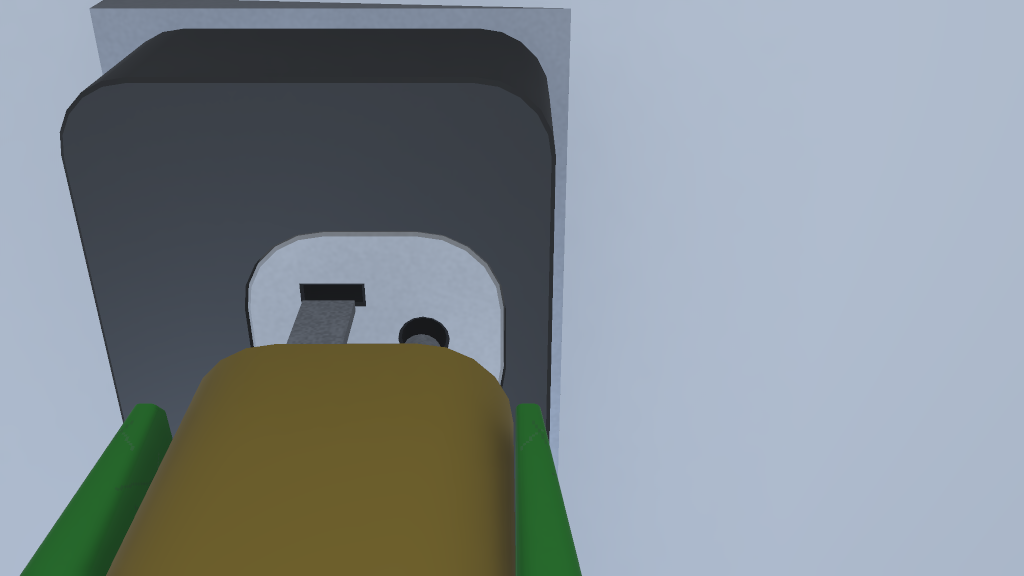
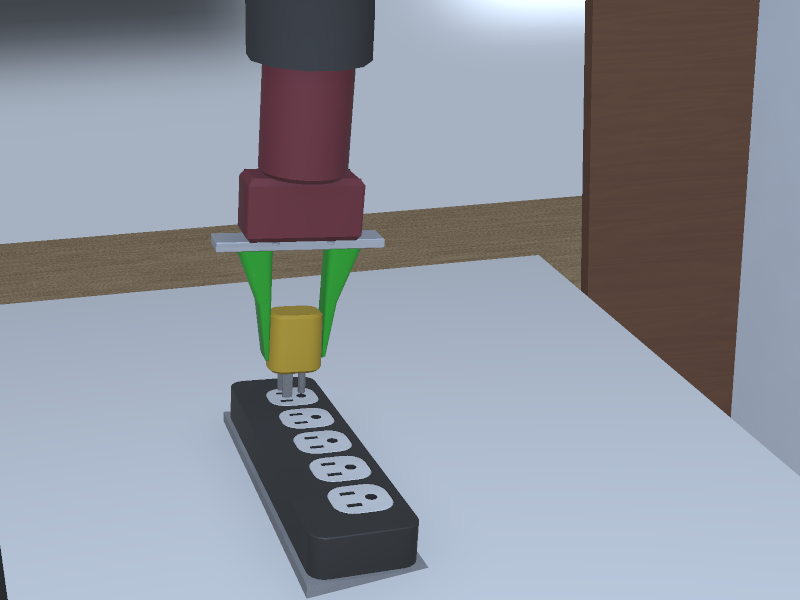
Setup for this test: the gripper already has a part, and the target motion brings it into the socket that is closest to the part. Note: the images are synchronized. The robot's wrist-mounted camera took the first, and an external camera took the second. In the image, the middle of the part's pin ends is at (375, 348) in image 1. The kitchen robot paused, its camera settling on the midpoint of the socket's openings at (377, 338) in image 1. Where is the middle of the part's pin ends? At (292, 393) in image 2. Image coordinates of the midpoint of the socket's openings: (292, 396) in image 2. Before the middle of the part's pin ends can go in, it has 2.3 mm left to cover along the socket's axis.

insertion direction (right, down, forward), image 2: [-0.06, 0.96, 0.28]
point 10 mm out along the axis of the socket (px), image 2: (292, 381)
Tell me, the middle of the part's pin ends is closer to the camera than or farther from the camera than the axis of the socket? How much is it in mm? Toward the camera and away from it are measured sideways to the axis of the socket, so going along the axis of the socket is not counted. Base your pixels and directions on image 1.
0.0 mm
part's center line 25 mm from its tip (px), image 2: (293, 356)
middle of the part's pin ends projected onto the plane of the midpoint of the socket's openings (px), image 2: (292, 396)
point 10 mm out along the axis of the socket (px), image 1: (367, 383)
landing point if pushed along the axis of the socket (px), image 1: (377, 339)
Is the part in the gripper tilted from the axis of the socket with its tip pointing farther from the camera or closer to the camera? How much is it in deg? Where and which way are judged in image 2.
0.6 deg closer
